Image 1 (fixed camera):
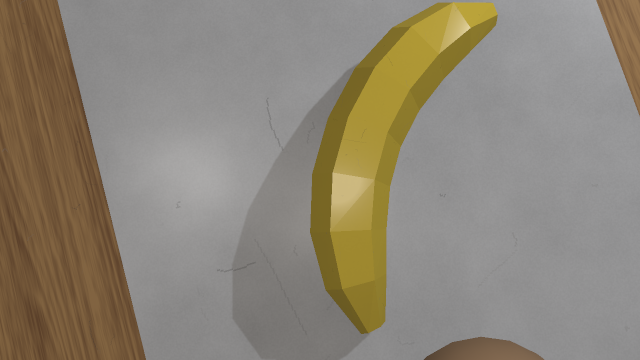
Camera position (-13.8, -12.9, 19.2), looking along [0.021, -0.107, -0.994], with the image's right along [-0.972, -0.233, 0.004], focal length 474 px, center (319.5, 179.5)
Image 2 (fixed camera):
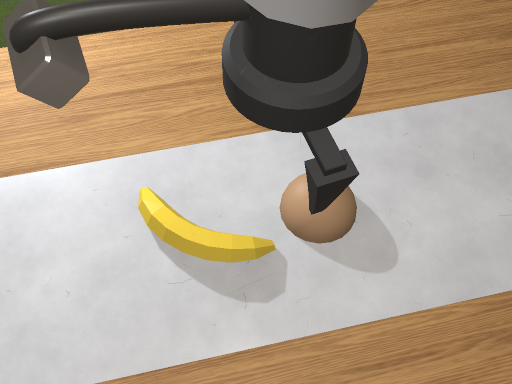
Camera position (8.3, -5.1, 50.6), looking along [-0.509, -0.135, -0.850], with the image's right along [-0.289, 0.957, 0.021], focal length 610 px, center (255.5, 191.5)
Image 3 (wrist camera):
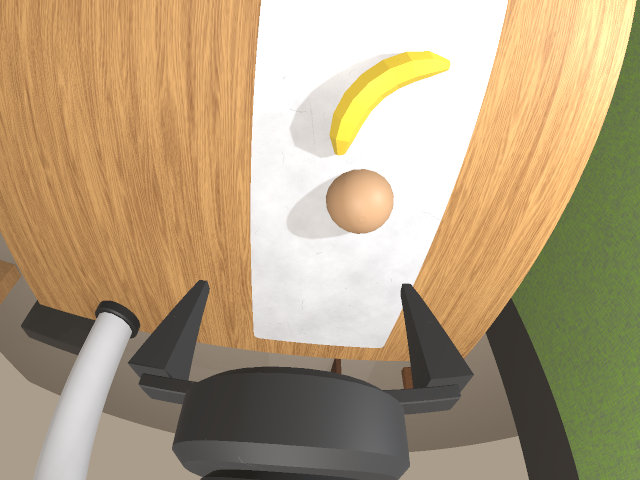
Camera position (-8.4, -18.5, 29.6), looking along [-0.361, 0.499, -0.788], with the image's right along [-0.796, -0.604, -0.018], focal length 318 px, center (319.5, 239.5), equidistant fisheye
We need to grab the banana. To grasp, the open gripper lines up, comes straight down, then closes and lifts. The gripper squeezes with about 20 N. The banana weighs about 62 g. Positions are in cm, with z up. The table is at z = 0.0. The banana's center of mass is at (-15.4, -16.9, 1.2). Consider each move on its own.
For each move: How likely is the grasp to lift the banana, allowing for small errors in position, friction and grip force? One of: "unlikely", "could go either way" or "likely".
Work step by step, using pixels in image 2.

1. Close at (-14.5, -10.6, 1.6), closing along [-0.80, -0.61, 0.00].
Open fingertips: (241, 215) and (278, 306)
Their height above the table: 1.6 cm
Way in: clear.
The fingers overlap it by 0.6 cm from their tips.
They meet a corner or a slope.
That's too steep for friction to hold.
Answer: unlikely

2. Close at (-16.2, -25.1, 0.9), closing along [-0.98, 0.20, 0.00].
Open fingertips: (86, 243) and (144, 168)
Their height above the table: 0.9 cm
Way in: clear.
Between the pads: nothing. They close 0.7 cm to the side of it.
Answer: unlikely
